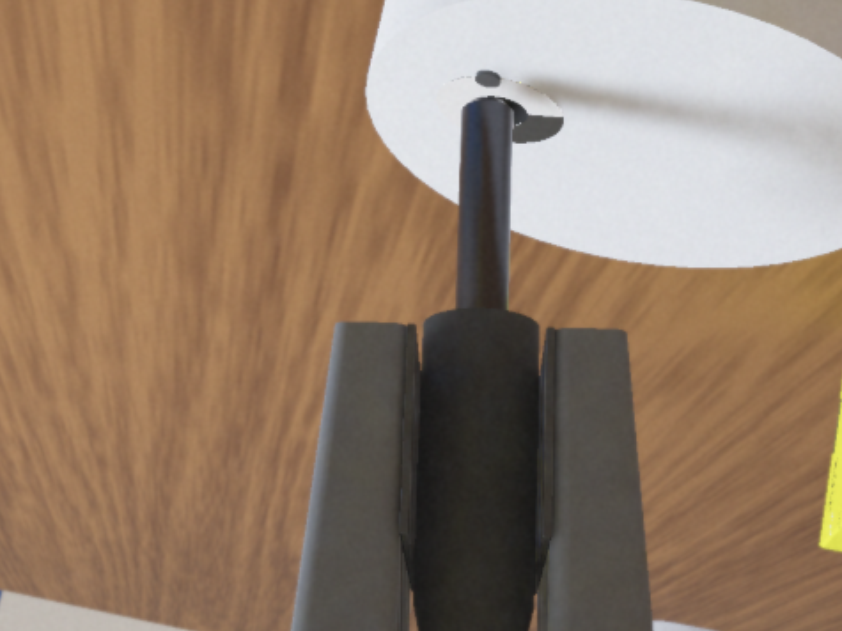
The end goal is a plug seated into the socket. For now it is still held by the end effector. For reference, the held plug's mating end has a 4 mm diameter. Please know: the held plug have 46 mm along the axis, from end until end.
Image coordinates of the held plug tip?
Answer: [487, 104]

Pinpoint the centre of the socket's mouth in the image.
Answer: [500, 110]

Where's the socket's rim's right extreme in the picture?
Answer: [528, 116]

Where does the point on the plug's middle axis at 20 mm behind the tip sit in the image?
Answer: [480, 352]

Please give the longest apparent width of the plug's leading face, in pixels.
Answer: 36

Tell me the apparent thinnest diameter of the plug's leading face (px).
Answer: 16

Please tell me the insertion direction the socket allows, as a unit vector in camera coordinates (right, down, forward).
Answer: [0.19, -0.95, 0.26]

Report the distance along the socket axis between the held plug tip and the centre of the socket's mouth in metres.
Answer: 0.0021 m

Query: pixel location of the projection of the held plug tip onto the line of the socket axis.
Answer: [495, 133]

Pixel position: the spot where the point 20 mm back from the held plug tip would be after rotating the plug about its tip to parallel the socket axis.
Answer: [436, 344]

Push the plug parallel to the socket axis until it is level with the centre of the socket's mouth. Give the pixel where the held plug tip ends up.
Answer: [492, 81]

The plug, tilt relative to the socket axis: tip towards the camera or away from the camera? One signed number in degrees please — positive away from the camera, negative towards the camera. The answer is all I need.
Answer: -1

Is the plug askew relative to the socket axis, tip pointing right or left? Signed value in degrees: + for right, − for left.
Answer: -10

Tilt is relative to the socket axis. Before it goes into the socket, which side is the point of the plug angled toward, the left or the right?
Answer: It's angled toward the left.

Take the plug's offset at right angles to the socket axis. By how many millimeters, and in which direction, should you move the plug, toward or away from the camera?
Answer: 4.3 mm away from the camera

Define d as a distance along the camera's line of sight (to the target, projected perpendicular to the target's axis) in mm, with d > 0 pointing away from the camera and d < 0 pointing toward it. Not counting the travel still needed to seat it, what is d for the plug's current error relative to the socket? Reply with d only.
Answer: -4.3
